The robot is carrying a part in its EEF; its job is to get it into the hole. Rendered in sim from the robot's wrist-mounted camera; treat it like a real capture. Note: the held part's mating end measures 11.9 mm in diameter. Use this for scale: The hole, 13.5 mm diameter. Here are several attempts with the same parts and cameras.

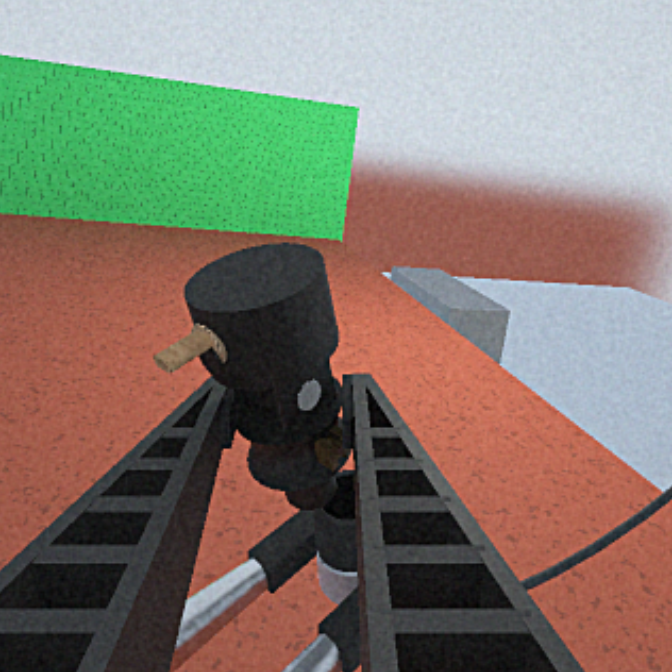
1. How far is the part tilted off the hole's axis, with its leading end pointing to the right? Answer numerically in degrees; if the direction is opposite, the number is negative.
+8
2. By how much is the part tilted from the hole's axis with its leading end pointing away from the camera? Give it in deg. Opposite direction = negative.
+4
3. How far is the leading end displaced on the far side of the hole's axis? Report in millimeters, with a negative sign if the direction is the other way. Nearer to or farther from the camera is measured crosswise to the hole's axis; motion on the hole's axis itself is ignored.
-0.6
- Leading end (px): [311, 489]
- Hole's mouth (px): [348, 495]

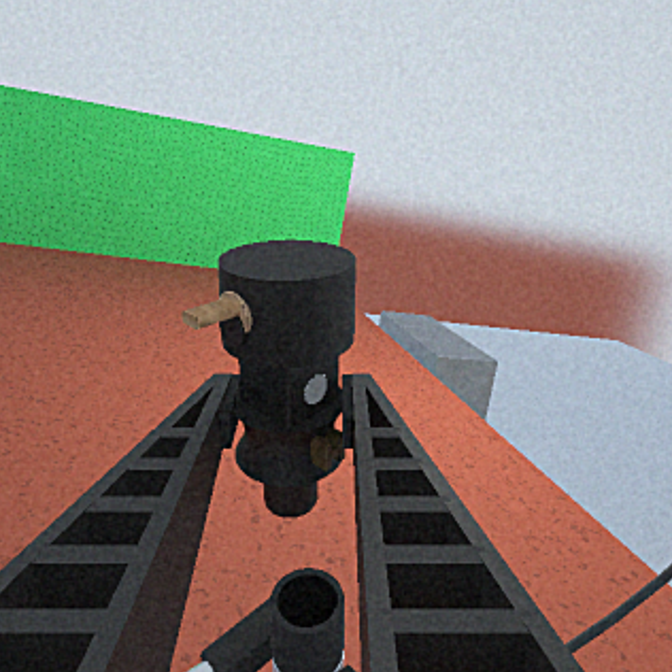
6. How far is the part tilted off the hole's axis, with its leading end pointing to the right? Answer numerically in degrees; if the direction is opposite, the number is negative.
-1
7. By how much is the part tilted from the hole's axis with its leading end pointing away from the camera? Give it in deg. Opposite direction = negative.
0
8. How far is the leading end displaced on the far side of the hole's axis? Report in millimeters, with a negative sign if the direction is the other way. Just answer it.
+5.2
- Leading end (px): [291, 499]
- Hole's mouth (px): [307, 598]

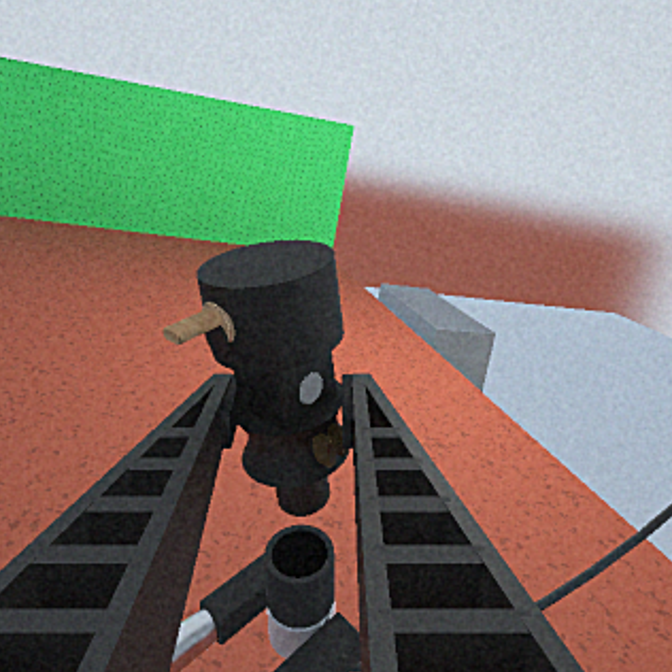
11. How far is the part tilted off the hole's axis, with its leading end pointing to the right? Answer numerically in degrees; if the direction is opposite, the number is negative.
+6
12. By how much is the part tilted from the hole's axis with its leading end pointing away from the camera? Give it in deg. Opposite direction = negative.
-2
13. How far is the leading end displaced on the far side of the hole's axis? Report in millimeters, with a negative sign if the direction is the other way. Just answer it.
-2.8
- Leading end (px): [304, 497]
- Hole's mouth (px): [299, 552]

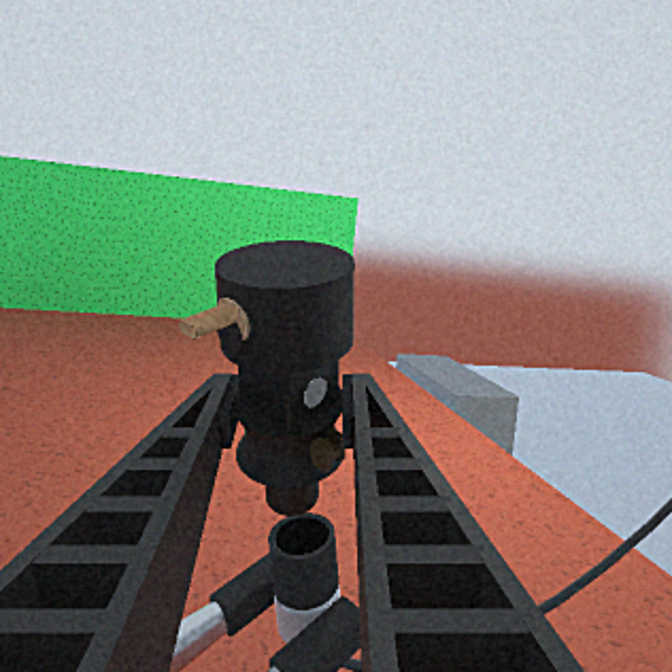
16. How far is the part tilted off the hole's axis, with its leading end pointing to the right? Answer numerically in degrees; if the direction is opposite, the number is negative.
-3
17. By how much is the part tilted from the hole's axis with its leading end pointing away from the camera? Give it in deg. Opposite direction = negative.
+8
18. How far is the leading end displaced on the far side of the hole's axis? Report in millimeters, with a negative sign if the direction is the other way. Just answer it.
-10.8
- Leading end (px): [292, 497]
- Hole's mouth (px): [301, 534]

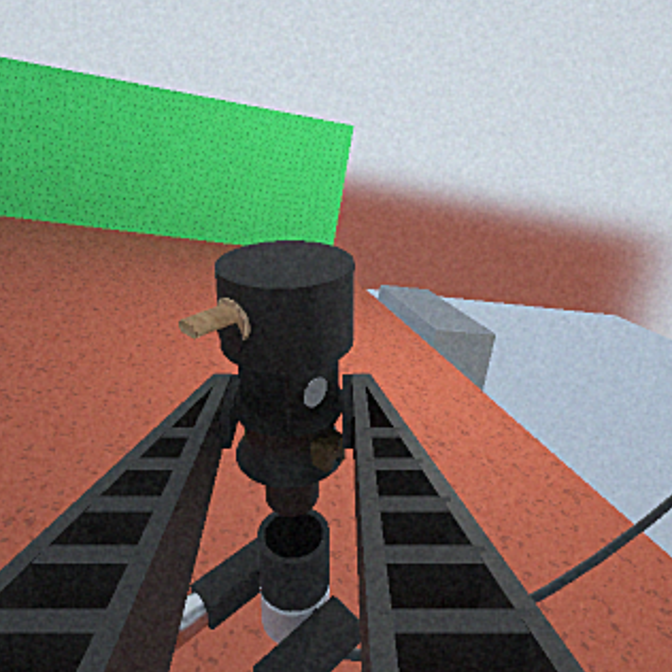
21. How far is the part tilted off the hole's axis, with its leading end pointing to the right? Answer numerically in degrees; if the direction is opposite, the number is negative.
0
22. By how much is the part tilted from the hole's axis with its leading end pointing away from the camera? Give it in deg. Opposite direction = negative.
0
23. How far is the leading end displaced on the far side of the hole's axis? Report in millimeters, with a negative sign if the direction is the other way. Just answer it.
0.0
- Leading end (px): [292, 497]
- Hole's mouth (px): [293, 532]

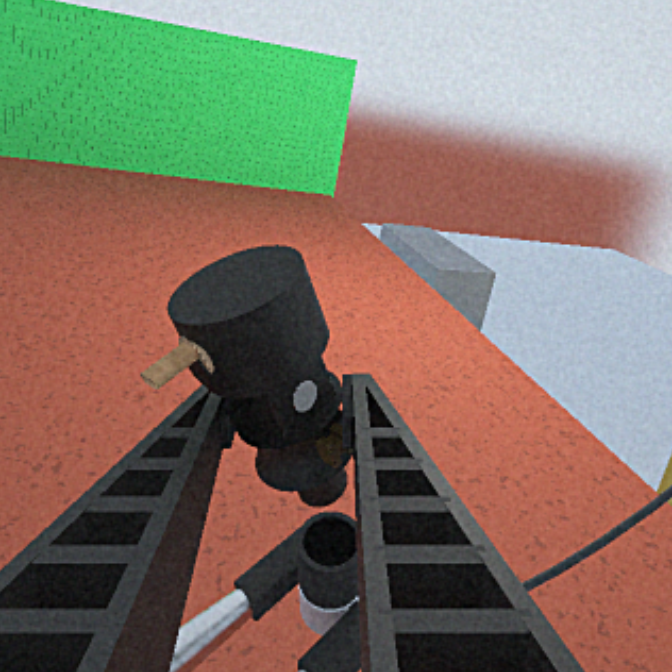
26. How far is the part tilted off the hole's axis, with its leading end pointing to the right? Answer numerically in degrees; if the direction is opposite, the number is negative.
+17
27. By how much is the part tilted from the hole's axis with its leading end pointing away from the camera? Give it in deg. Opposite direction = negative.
0
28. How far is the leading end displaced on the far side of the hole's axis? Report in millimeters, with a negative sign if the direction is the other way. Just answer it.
-1.6
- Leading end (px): [323, 486]
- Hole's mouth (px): [330, 540]

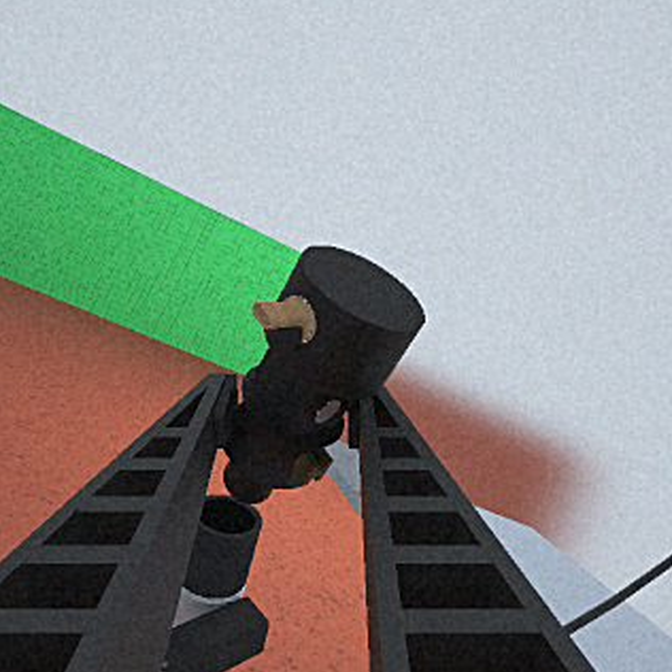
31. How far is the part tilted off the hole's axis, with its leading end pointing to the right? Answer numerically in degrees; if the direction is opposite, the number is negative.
-12
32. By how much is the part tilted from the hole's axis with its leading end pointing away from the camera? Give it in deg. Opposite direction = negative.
+19
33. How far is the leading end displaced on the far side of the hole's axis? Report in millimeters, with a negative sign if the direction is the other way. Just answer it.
-0.2
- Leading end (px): [246, 482]
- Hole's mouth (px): [226, 514]

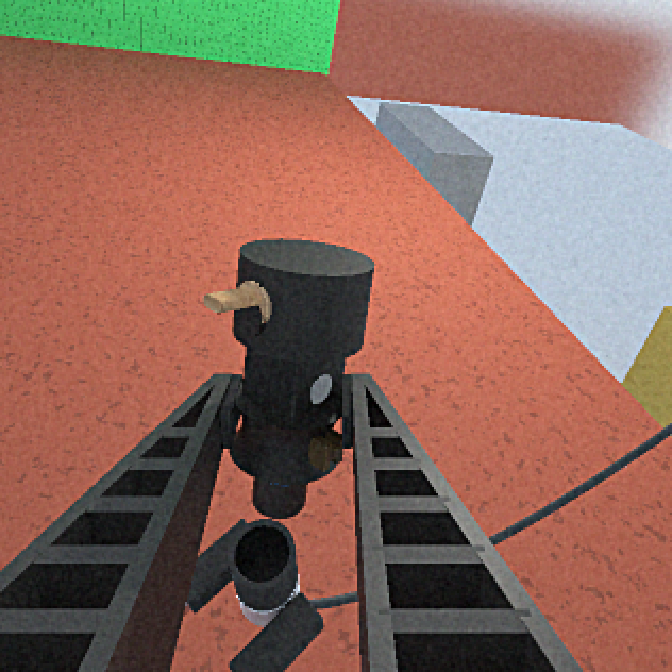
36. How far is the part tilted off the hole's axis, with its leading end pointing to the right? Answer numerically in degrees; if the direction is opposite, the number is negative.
-13
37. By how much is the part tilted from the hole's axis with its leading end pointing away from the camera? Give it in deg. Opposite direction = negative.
-23
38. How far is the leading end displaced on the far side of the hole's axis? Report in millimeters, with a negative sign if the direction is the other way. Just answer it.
-1.5
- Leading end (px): [278, 501]
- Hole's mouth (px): [261, 552]
